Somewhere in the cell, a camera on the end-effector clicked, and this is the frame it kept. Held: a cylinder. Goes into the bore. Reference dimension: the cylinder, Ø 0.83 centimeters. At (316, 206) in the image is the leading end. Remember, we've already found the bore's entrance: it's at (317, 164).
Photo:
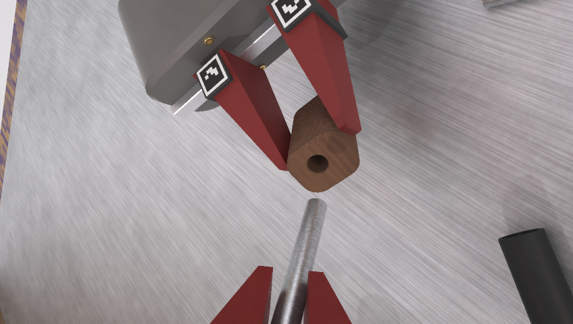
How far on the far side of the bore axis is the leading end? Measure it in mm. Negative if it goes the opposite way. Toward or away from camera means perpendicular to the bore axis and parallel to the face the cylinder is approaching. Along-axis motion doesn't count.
3.5
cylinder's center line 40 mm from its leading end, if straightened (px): (314, 290)
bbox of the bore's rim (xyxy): [307, 155, 328, 173]
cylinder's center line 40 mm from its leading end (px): (293, 295)
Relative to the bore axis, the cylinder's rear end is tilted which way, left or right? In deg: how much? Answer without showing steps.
left, 9 deg
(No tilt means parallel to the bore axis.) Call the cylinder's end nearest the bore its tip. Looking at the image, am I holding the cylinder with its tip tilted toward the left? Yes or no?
No
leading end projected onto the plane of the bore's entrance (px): (317, 171)
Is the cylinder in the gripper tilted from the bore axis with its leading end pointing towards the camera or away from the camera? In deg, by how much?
towards, 5 deg
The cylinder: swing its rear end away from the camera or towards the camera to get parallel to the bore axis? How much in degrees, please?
towards, 5 deg
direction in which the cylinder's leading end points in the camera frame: [0.24, -0.58, 0.78]
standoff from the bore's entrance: 24.5 mm
